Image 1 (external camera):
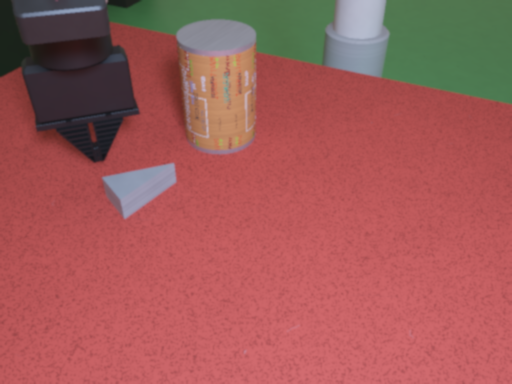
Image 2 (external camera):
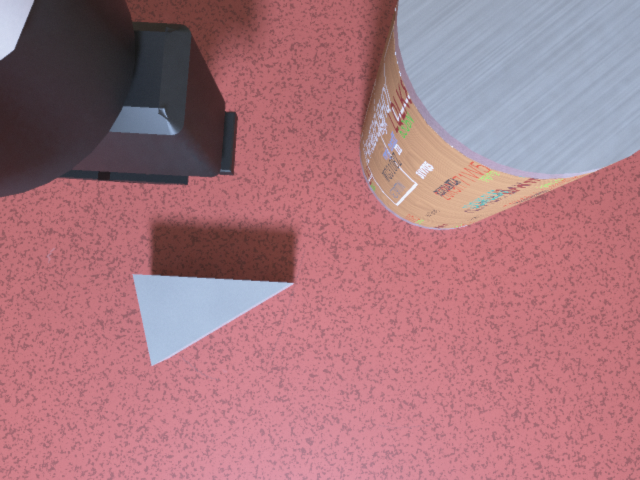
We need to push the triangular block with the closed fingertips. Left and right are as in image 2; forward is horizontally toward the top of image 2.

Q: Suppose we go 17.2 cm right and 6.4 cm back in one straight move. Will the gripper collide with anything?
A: Yes.
